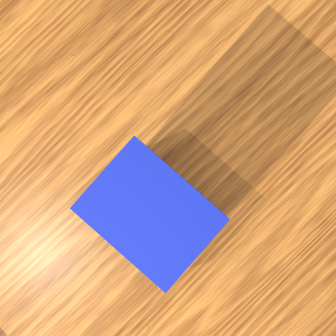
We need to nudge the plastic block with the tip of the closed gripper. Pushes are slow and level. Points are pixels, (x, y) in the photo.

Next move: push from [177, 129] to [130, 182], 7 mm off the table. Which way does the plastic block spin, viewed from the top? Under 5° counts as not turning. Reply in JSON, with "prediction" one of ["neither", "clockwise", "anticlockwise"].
{"prediction": "anticlockwise"}
